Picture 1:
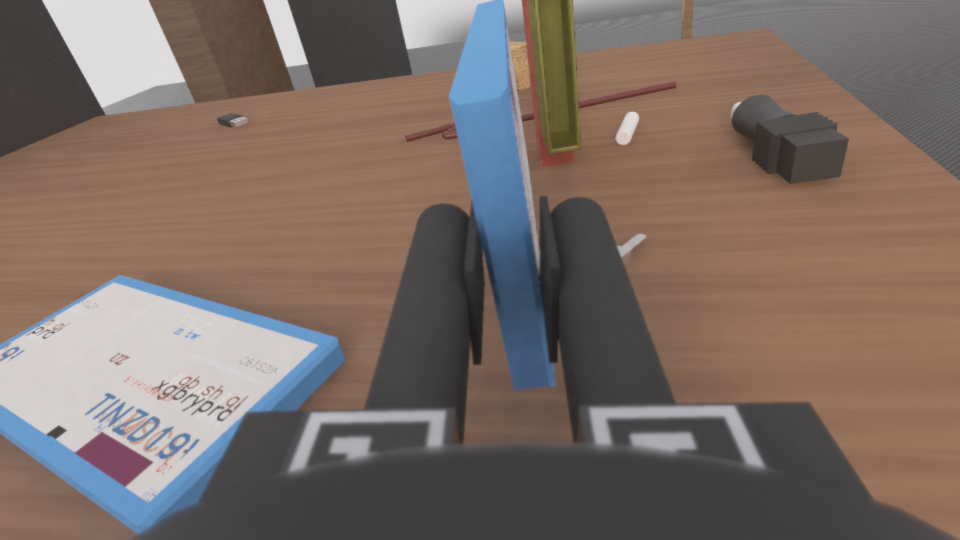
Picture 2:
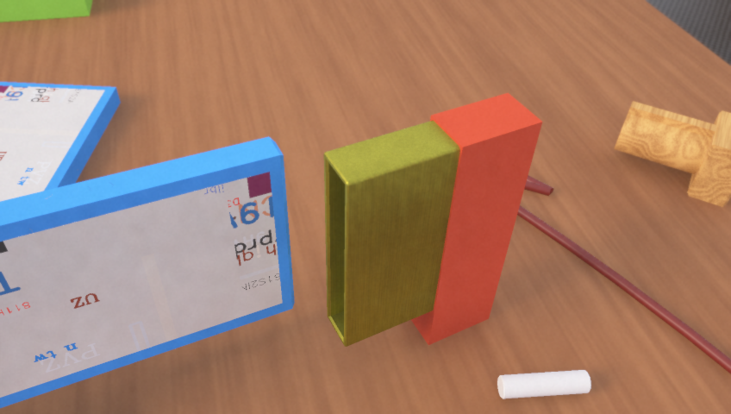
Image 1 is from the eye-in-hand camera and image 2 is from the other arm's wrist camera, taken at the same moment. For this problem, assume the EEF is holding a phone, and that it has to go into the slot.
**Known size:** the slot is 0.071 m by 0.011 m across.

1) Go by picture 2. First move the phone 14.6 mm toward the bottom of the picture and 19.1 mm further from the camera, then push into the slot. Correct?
Not yet. That move goes the wrong way. Swing the phone's rear end 2° toward the bottom of the picture, pivoting on its tip. Move the phone 14.6 mm toward the bottom of the picture and 19.1 mm nearer to the camera. Then push it straight in.
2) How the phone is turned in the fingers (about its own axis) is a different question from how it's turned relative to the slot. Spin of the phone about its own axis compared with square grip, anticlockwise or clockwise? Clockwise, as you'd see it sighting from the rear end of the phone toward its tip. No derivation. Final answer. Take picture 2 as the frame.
anticlockwise
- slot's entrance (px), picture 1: [558, 67]
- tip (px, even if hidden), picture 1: [505, 93]
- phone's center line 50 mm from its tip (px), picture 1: [506, 131]
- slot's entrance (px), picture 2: [335, 260]
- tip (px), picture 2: [285, 229]
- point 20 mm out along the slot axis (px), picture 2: [275, 282]
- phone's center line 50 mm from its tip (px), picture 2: [132, 274]
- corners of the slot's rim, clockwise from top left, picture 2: [326, 161], [343, 185], [342, 340], [329, 316]
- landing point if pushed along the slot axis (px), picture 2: [305, 223]
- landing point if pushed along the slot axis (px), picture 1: [504, 88]
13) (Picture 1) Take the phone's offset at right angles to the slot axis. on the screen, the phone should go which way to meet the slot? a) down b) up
b
